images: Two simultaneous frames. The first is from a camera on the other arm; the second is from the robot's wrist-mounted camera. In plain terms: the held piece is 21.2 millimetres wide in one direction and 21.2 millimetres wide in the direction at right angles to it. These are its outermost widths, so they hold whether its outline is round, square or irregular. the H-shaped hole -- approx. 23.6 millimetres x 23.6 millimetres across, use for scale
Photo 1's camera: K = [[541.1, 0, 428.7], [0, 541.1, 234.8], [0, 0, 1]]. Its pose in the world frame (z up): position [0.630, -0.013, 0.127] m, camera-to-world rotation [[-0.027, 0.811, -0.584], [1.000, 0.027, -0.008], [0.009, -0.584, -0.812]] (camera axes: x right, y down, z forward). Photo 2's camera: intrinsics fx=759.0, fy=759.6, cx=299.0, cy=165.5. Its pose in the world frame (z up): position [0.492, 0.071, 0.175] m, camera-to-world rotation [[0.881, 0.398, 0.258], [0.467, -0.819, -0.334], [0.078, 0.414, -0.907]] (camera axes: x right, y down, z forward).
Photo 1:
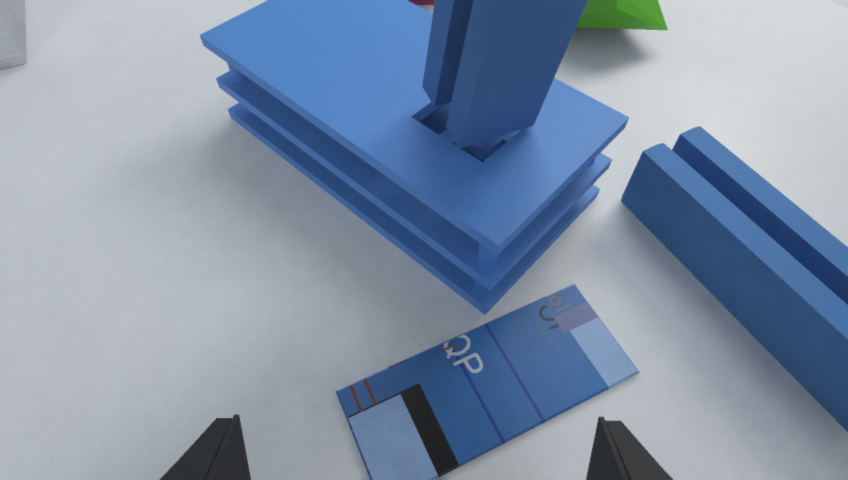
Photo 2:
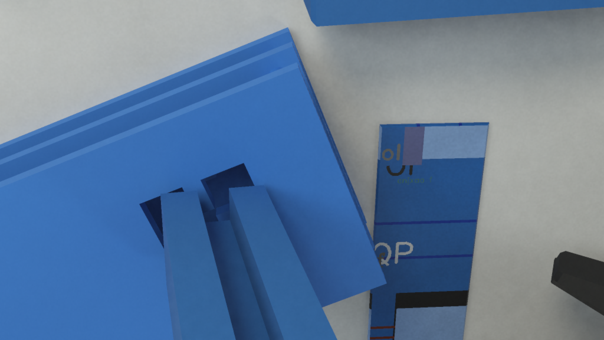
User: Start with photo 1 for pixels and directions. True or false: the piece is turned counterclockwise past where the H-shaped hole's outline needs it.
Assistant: False

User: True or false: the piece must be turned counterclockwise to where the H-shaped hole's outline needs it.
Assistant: True

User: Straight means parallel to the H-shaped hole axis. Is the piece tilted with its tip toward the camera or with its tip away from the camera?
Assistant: It's tilted 6° with its tip away from the camera.

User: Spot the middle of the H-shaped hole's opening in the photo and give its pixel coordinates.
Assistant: (475, 115)

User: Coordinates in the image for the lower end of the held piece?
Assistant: (476, 108)

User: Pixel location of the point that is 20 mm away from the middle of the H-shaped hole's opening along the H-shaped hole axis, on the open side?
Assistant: (482, 48)

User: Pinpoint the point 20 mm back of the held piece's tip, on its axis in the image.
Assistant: (494, 46)

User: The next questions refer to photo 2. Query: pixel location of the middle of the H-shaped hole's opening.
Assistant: (214, 229)

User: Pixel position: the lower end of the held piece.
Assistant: (214, 233)

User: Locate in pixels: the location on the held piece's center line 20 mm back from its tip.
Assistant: (227, 280)

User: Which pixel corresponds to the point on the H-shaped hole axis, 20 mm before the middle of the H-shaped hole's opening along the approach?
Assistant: (212, 281)

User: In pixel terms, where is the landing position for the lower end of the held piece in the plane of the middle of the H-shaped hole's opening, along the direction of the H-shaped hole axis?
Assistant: (214, 228)

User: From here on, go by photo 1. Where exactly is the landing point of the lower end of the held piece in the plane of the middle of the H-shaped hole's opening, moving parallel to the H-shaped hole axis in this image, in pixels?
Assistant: (475, 114)
